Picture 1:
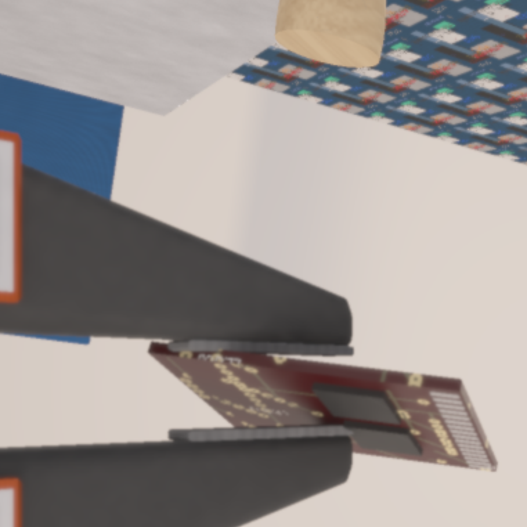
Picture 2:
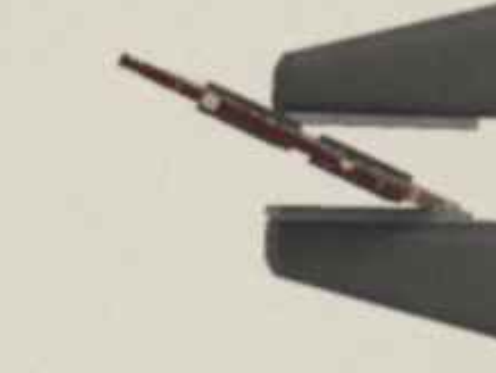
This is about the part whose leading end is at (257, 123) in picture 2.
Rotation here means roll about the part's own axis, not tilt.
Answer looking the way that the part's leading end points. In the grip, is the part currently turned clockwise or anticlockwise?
anticlockwise
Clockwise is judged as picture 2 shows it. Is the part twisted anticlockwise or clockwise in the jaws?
clockwise
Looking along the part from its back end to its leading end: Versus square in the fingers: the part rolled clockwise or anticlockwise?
anticlockwise
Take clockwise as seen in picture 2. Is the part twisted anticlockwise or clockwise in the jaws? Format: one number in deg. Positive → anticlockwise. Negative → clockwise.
-21
